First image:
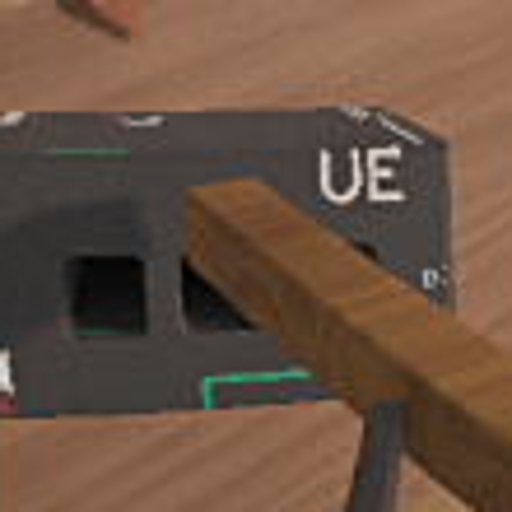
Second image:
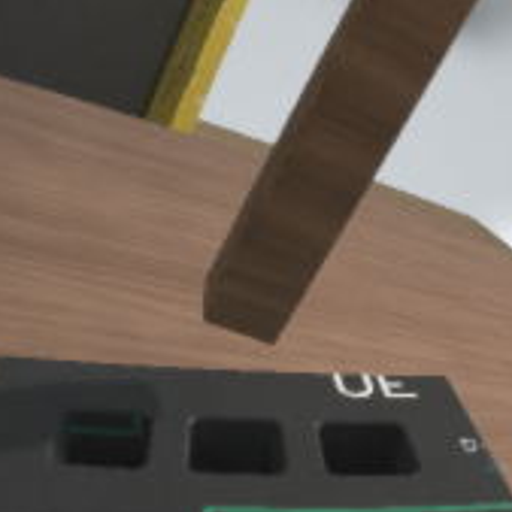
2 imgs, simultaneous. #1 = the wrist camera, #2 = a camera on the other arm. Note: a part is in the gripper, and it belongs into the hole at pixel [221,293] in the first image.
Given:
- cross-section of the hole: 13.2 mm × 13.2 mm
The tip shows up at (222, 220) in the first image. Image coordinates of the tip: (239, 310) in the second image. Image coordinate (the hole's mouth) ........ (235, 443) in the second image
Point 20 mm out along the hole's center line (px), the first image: (232, 333)
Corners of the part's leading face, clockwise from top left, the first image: (183, 189), (257, 176), (259, 250), (188, 265)
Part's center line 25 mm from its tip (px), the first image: (307, 290)
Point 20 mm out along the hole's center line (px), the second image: (245, 315)
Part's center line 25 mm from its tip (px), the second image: (316, 171)
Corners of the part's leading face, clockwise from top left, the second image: (204, 277), (271, 302), (275, 346), (202, 320)
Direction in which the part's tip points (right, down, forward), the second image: [-0.44, 0.78, 0.44]
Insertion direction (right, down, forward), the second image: [-0.09, 0.93, 0.35]
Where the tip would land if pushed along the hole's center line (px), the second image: (233, 389)
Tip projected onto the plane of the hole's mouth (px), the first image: (216, 201)

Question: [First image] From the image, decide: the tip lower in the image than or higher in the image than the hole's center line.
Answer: Higher

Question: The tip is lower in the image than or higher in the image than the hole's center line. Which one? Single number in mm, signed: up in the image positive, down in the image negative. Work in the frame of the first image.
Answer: 14.8

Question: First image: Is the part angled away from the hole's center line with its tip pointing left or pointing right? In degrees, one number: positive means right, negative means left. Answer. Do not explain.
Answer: -20

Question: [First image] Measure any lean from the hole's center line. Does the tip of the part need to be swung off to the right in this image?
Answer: Yes.

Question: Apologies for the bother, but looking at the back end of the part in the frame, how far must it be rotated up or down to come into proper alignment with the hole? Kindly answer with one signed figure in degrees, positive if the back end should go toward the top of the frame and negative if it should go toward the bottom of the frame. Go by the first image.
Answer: +10°

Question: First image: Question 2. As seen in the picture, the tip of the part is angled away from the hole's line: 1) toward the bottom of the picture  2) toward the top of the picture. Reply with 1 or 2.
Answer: 2

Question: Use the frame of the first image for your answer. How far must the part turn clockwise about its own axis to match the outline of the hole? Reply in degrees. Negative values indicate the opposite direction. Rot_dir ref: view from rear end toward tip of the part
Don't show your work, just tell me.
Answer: 2
